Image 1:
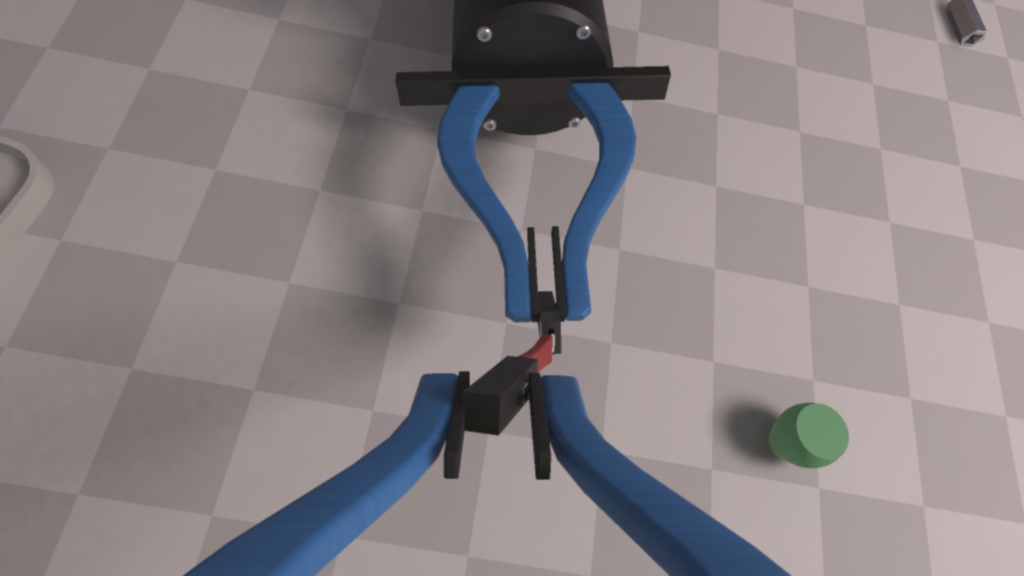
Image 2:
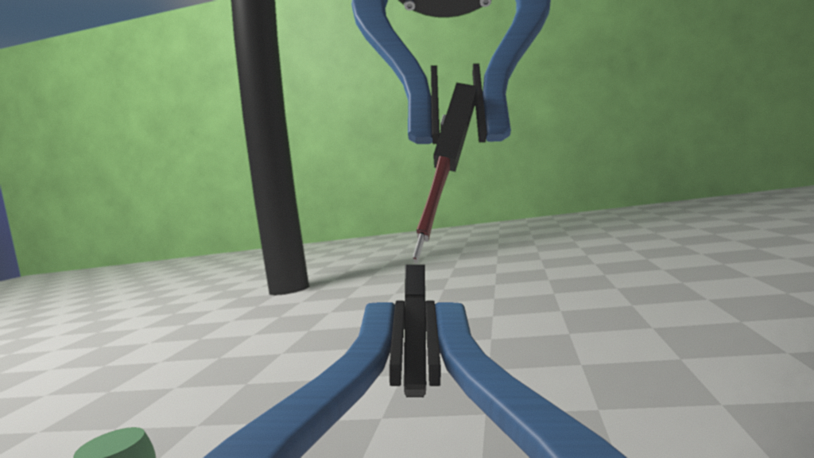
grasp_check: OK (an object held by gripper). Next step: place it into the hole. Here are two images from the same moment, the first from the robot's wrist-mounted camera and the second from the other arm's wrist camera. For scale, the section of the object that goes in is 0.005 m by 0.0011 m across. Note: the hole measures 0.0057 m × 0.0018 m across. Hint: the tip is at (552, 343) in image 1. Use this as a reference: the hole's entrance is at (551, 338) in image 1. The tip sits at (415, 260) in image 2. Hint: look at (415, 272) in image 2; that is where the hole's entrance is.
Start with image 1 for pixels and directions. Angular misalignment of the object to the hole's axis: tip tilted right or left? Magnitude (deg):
right, 14°

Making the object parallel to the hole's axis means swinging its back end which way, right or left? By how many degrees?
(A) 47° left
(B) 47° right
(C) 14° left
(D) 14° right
D
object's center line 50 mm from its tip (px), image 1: (496, 397)
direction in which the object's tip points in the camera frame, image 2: [-0.28, 0.88, -0.39]
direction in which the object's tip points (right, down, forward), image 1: [0.25, -0.12, 0.96]
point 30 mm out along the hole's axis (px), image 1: (561, 384)
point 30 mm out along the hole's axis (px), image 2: (415, 183)
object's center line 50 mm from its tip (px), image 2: (459, 114)

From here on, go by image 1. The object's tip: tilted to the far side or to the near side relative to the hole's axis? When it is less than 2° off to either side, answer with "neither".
far side
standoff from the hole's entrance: 4 mm
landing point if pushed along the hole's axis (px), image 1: (551, 338)

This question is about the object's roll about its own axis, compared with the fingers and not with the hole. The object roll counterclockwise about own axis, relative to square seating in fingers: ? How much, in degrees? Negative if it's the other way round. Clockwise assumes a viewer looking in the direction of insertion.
-1
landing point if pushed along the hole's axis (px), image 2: (415, 272)
